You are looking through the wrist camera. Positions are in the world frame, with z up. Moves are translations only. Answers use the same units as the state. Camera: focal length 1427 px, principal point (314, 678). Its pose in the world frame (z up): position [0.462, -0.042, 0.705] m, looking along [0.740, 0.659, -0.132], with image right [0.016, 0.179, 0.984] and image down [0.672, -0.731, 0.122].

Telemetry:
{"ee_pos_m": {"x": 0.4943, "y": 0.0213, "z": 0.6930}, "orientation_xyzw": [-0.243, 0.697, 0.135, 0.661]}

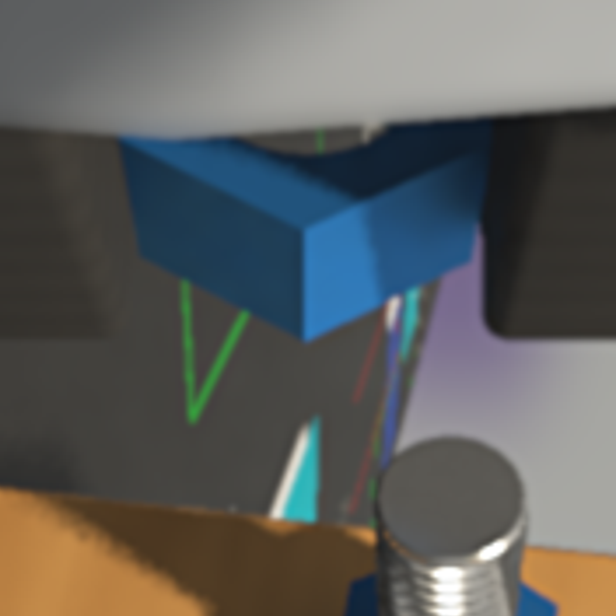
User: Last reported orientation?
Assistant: [-0.243, 0.697, 0.135, 0.661]
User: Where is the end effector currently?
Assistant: {"x": 0.4943, "y": 0.0213, "z": 0.6930}
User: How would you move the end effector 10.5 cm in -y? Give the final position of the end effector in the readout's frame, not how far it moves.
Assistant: {"x": 0.4943, "y": -0.0837, "z": 0.6930}
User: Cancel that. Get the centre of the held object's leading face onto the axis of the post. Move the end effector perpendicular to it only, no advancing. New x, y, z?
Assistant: {"x": 0.4949, "y": 0.0192, "z": 0.7009}
